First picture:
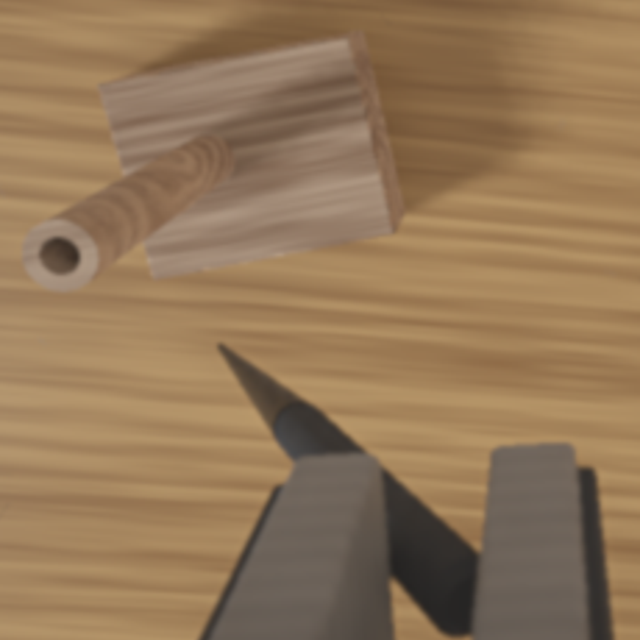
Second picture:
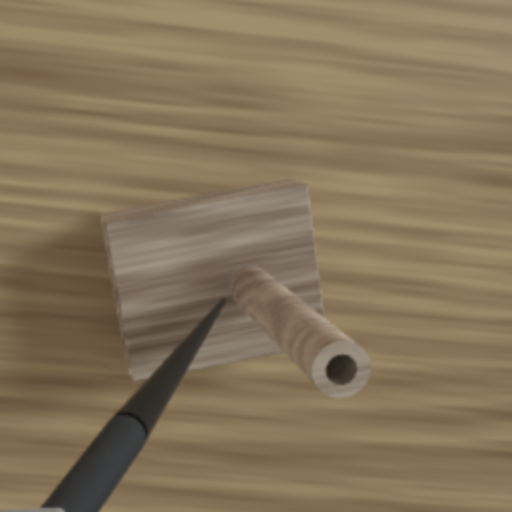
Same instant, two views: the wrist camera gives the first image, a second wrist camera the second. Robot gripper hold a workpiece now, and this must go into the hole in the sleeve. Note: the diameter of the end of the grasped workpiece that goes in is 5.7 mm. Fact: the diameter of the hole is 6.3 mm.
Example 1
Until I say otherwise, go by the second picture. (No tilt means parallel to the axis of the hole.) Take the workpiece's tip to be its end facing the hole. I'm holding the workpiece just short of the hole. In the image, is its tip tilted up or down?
Up

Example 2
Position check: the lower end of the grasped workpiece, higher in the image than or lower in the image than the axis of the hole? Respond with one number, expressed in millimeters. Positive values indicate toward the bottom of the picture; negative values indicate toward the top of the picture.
-14.5
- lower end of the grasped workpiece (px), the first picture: [220, 346]
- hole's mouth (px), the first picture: [59, 256]
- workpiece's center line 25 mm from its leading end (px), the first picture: [252, 379]
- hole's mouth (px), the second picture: [341, 369]
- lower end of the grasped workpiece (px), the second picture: [224, 300]
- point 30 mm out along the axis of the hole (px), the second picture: [404, 427]
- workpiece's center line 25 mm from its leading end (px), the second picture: [183, 354]
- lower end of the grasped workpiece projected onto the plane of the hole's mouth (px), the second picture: [222, 298]
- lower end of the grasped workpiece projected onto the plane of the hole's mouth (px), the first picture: [223, 342]

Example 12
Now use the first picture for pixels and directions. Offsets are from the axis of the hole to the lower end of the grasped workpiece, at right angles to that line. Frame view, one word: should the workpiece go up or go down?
up
